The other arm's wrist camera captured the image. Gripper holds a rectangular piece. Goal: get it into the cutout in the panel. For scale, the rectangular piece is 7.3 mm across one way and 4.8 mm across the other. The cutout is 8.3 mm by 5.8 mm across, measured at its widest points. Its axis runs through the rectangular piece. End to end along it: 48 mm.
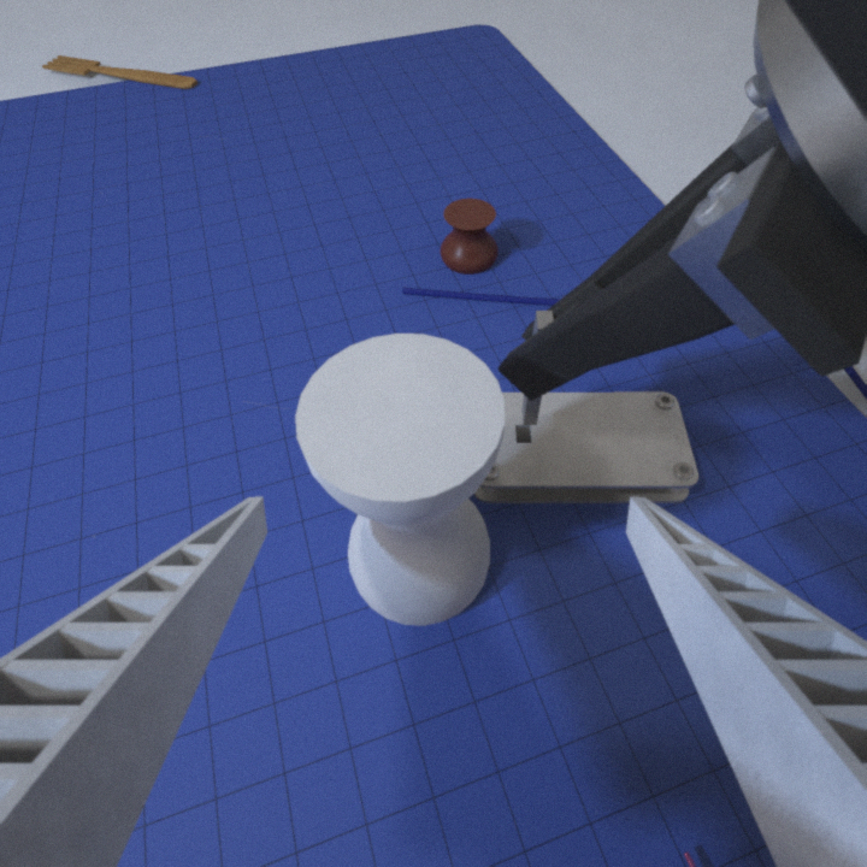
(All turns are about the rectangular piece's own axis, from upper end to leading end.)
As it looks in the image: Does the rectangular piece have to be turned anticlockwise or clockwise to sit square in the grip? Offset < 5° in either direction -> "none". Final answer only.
clockwise

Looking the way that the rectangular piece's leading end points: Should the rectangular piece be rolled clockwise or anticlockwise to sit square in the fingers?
clockwise

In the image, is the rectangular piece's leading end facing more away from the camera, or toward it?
away
